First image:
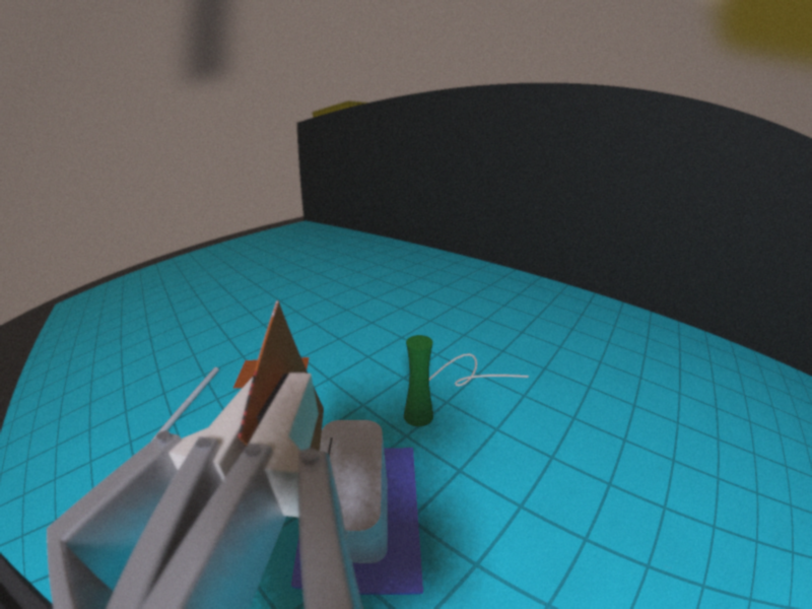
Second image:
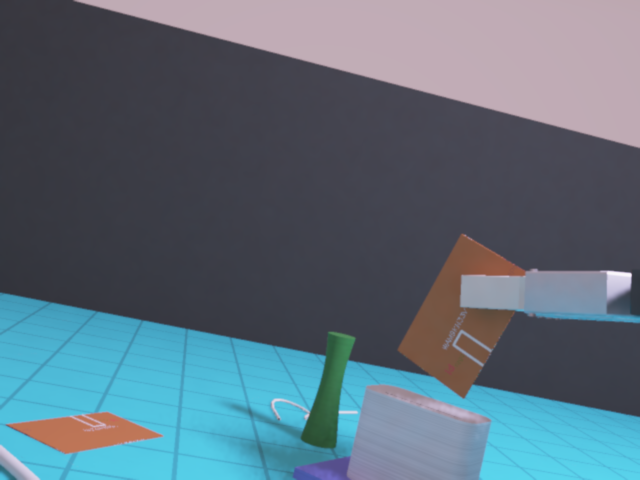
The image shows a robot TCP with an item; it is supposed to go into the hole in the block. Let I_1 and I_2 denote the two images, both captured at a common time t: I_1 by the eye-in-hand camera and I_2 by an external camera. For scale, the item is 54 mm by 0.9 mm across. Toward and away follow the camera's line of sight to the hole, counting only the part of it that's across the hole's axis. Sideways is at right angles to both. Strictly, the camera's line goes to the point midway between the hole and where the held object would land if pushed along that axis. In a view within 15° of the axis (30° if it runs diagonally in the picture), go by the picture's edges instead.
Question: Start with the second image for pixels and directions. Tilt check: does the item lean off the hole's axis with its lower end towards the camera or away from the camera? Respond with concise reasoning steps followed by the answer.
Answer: If it were straight, the item would be seen about 82° from end-on
It's seen about 75° from end-on
Its back end leans 82 - 75 = 7° towards the camera, so its lower end points away from the camera
Final answer: away
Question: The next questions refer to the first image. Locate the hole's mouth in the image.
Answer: (325, 472)
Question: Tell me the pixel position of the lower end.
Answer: (318, 452)
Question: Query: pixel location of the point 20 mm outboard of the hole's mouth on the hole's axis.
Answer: (318, 452)
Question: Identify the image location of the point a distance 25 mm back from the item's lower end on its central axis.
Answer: (306, 434)
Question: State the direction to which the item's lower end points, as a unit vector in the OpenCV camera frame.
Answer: [0.00, 0.71, 0.70]
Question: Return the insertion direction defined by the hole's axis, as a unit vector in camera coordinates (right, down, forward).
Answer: [0.01, 0.89, 0.45]
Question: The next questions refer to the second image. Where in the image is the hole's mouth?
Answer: (422, 405)
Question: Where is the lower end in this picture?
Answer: (429, 374)
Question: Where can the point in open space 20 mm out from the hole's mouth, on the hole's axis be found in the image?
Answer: (429, 374)
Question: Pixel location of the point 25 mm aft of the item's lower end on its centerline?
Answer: (448, 340)
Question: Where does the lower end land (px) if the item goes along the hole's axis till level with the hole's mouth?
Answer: (422, 405)
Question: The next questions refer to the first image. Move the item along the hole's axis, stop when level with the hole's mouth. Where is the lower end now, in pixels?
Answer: (325, 472)
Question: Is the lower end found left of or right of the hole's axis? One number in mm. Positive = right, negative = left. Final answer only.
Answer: 0.1
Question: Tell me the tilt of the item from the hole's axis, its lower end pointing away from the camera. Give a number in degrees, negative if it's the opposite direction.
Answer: 17
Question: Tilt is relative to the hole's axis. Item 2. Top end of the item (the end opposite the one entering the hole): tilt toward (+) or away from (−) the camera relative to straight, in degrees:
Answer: 17°
